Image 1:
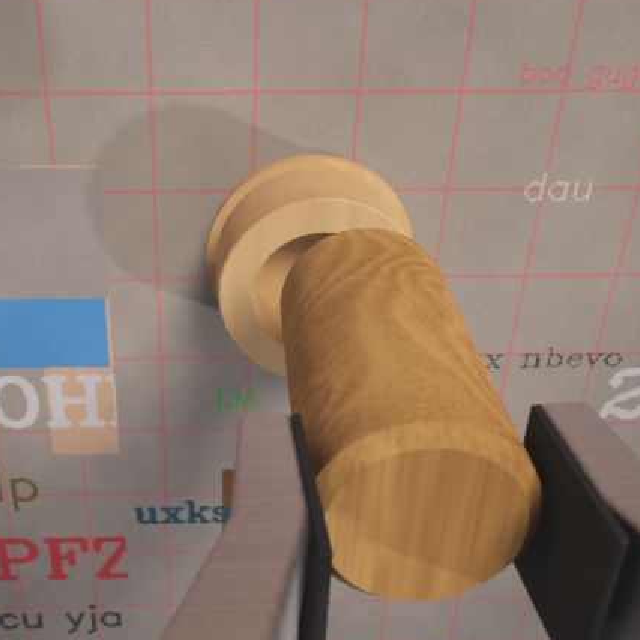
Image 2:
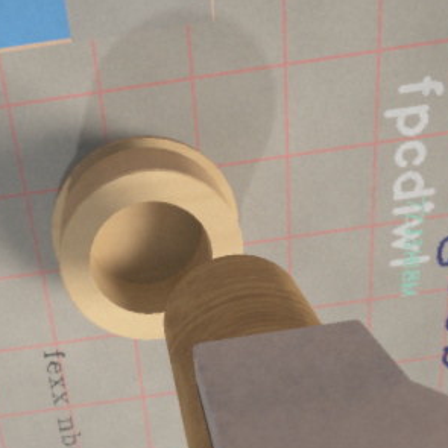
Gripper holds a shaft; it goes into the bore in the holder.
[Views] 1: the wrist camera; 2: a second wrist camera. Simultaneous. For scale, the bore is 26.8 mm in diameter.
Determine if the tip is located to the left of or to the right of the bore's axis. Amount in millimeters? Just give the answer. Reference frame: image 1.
Right, 6.6 mm

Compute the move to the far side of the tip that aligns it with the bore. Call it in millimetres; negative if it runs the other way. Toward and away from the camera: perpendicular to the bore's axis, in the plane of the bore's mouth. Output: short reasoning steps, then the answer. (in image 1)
Image 1: tip at (359, 297), bore at (320, 294)
Image 2: tip at (231, 315), bore at (151, 259)
Let g be the gap along the axis, d the offset away from image 1's camera, and s the offset to the right in image 1
s ≈ 6.6 mm
In image 1 it looks 2.1 mm out along the axis: 0.48 g + 0.87 d - 0.04 s = 2.1
In image 2 it looks 12.6 mm across the axis (right is positive): -0.96 d + 0.26 s = 12.6
Solving: g = 25.5 mm, d = -11.3 mm
So: 11.3

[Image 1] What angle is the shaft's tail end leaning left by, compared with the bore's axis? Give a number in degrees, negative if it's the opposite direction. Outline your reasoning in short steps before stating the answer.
Tip at (359, 297)
50 mm back along its center line: (418, 505)
If it were straight, that would be at (437, 504)
The difference has a component of 18.1 px left
At about 9.03 px/mm, that's 18.1 / 9.03 = 2.0 mm
Its tail end leans asin(2.0 / 50) = 2° that way, so its tip points right
So: 2
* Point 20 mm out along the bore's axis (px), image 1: (334, 347)
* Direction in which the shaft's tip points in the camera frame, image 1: [0.02, -0.50, 0.86]
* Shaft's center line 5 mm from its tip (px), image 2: (236, 327)
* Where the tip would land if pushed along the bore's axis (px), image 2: (210, 261)
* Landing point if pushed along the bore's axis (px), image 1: (336, 234)
